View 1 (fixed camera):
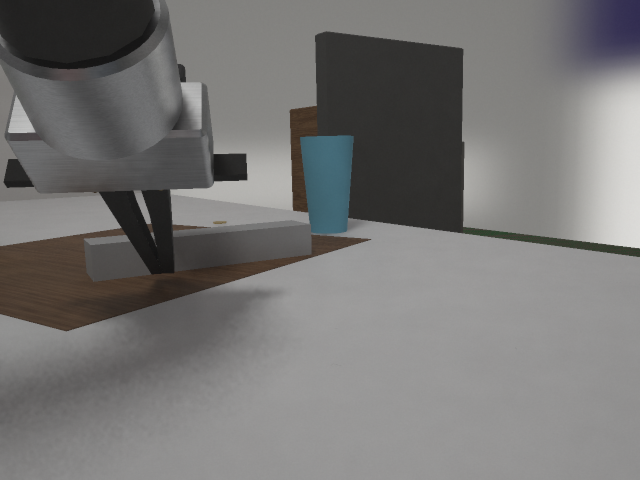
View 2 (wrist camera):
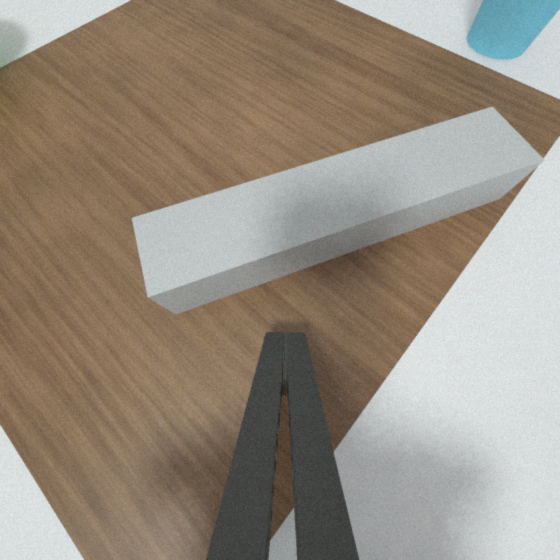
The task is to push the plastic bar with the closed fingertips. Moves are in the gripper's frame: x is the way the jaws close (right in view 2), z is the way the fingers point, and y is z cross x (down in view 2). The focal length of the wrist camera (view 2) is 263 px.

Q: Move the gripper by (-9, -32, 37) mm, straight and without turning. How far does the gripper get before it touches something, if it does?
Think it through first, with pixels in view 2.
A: Path of the gripper's tip: (285, 340) to (268, 237)
Height above the table: 10 mm to 13 mm
After 28 mm, a finger hits the plastic bar at (257, 271).
Answer: About 28 mm
